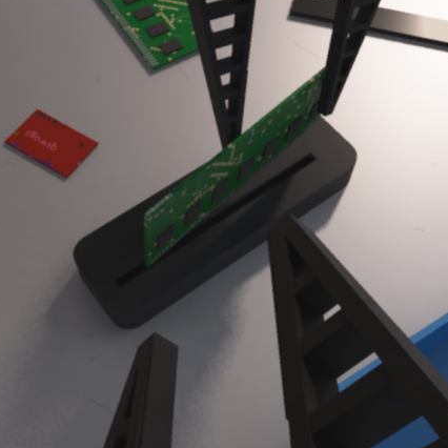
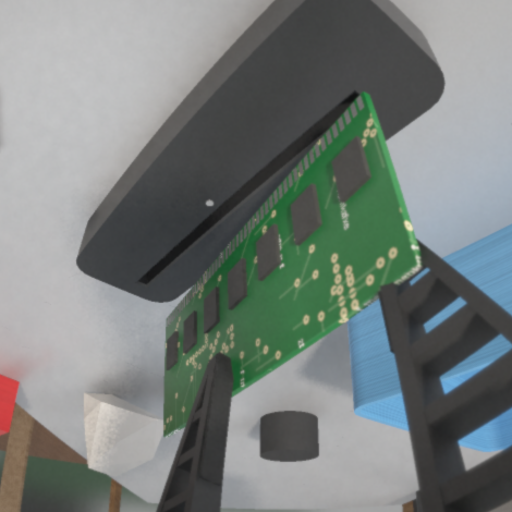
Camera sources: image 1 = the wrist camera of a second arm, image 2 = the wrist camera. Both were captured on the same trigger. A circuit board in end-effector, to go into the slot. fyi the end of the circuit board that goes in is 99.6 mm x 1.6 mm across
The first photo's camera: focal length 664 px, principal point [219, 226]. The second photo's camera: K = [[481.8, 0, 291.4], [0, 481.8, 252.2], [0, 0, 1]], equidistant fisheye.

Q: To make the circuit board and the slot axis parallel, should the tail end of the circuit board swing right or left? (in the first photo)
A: left

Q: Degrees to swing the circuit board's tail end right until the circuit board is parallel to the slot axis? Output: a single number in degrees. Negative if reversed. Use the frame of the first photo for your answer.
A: -4

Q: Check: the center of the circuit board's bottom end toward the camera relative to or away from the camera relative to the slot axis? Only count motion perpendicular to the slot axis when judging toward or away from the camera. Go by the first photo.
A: away

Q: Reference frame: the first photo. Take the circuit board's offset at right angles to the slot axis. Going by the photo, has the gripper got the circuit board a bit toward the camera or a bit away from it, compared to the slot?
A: A bit away from the camera, 5.4 mm.

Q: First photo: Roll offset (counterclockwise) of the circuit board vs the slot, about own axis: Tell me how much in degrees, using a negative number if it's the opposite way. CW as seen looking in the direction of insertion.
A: 9

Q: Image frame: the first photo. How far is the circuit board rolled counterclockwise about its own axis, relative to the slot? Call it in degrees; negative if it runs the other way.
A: 9

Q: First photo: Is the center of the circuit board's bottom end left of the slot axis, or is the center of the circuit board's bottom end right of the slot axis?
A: right

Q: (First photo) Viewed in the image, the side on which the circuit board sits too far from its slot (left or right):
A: Right

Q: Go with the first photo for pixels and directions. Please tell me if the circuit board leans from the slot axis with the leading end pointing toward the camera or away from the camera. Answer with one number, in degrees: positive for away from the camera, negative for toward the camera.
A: 2

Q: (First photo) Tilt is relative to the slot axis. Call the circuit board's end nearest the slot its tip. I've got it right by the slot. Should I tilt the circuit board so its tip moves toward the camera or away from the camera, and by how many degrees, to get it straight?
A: Tip toward the camera, 2°

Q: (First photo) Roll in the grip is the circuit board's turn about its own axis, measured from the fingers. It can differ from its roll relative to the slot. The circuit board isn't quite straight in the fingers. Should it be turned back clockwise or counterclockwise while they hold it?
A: It should be turned back clockwise, 11 degrees.

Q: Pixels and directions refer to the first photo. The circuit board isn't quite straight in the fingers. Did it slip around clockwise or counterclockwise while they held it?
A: It slipped around counterclockwise, 11 degrees.
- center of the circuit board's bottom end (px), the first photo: [238, 187]
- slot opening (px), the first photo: [221, 215]
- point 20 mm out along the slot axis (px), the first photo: [222, 189]
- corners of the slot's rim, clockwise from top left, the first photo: [117, 278], [308, 154], [313, 159], [122, 284]
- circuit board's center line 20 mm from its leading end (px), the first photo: [244, 159]
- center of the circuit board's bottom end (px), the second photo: [239, 234]
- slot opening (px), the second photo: [224, 210]
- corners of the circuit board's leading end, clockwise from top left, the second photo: [354, 99], [360, 103], [173, 315], [169, 314]
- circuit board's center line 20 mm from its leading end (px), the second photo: [242, 304]
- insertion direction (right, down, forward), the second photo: [-0.01, -0.80, 0.60]
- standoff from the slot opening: 13.7 mm
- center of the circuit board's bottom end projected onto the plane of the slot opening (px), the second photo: [242, 195]
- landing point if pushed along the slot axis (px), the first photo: [236, 205]
